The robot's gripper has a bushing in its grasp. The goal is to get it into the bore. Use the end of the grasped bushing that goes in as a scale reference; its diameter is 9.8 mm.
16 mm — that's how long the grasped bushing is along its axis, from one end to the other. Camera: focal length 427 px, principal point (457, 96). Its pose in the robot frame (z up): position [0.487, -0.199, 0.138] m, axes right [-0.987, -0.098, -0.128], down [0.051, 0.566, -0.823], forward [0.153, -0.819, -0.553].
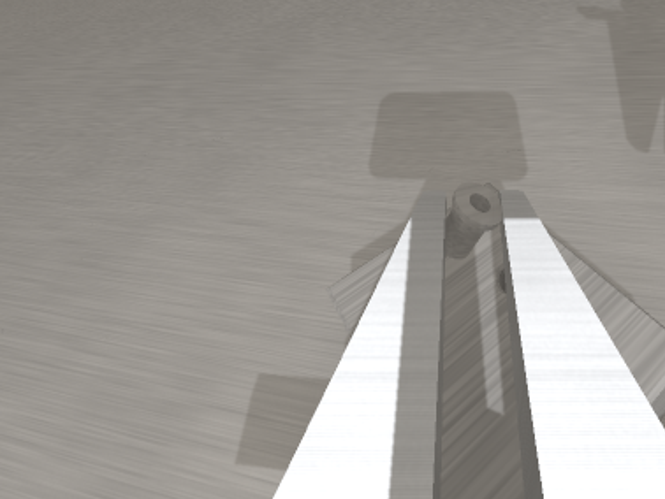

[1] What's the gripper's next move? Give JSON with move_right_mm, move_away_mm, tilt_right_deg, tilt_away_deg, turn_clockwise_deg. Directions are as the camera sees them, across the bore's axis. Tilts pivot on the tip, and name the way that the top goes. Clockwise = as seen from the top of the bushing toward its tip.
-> {"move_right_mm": 15.5, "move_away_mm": -1.7, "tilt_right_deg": -31, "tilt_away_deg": 1, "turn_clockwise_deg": 0}

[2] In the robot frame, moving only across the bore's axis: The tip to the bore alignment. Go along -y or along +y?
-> -y

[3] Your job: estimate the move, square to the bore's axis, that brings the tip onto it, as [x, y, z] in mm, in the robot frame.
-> [-15.6, -1.0, 0.0]

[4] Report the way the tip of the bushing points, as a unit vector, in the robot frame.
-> [0.51, 0.08, -0.85]
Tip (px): (453, 242)
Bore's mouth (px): (516, 277)
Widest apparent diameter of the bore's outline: 37 px
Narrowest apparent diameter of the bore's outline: 33 px
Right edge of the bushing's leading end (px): (470, 246)
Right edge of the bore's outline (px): (534, 274)
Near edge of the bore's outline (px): (520, 294)
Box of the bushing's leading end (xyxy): [436, 227, 470, 259]
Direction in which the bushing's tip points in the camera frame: [-0.40, 0.77, 0.49]
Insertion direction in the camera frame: [0.13, 0.82, 0.55]

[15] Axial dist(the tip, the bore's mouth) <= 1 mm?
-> No
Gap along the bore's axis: 16.6 mm
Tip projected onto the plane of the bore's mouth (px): (461, 279)
